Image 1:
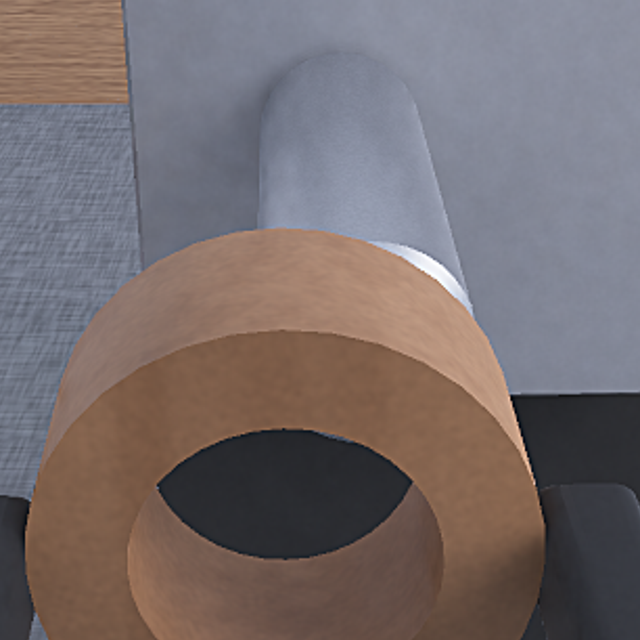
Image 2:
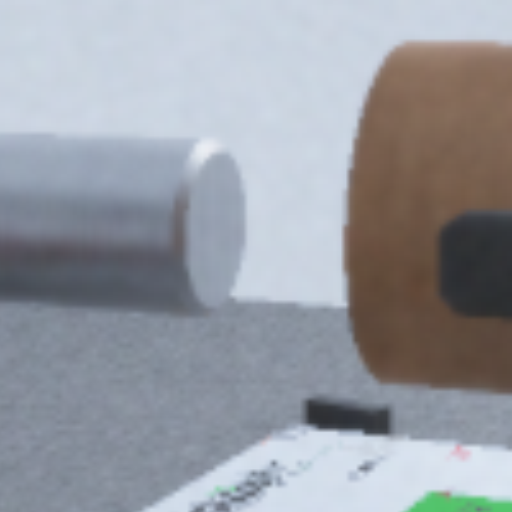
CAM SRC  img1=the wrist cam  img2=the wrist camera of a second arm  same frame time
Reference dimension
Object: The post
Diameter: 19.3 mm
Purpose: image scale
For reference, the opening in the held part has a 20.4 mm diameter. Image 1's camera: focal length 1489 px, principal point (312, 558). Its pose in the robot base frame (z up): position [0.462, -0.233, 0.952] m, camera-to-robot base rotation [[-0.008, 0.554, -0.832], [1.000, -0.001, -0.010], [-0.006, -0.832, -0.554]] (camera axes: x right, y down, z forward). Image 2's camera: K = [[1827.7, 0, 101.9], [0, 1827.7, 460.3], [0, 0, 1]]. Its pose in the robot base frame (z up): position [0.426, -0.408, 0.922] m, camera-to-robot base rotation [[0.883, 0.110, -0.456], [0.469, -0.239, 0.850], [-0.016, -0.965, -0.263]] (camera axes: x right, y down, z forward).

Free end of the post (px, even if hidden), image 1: (367, 351)
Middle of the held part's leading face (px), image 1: (283, 444)
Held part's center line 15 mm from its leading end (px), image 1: (286, 557)
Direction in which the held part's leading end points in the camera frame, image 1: [-0.03, -0.55, 0.83]
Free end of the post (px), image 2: (217, 229)
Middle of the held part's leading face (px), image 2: (397, 215)
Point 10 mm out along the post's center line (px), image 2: (305, 234)
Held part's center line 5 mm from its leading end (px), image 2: (447, 217)
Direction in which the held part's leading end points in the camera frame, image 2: [-0.90, -0.10, 0.43]
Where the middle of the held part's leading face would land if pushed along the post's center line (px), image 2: (189, 205)
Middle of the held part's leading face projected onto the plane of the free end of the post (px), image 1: (281, 316)
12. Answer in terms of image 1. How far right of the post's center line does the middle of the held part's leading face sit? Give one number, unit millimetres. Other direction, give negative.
-7
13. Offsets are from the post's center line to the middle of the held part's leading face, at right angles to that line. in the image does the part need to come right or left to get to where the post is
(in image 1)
right
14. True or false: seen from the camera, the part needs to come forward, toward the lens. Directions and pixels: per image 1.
False
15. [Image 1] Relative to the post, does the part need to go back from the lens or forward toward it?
Back from the lens, 4 mm.
